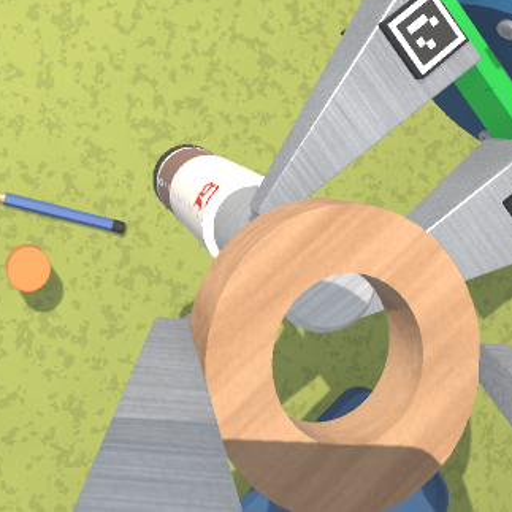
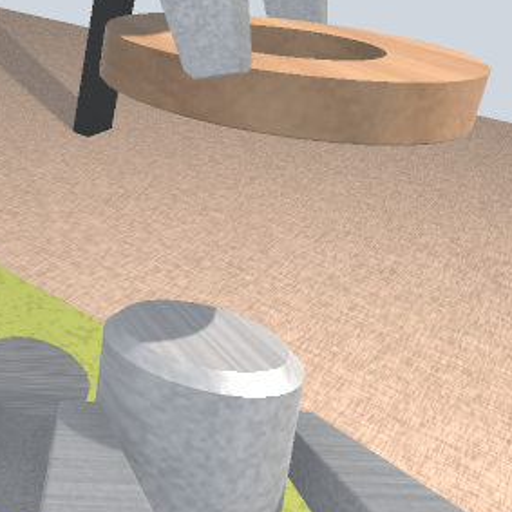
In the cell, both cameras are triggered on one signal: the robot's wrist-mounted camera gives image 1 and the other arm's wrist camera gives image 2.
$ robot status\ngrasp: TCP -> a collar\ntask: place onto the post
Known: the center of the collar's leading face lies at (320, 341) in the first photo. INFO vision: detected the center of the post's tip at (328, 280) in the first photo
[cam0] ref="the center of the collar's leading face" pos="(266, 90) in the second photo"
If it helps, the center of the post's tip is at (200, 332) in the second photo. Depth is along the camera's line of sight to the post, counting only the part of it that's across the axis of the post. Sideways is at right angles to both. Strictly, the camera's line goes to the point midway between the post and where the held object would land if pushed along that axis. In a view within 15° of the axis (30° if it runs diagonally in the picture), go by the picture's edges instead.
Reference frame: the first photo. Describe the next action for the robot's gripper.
Swing the collar's rear end 8 degrees left and 5 degrees down in the image, pivoting on its leading end. Move the collar 17.3 mm right and 1.4 mm down in the image. Then guide it straight on.
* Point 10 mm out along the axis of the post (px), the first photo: (351, 297)
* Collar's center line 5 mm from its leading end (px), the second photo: (273, 57)
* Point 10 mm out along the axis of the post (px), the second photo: (210, 262)
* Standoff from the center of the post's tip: 32.3 mm
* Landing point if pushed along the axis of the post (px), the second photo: (235, 296)
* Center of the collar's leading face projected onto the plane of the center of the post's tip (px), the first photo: (252, 276)
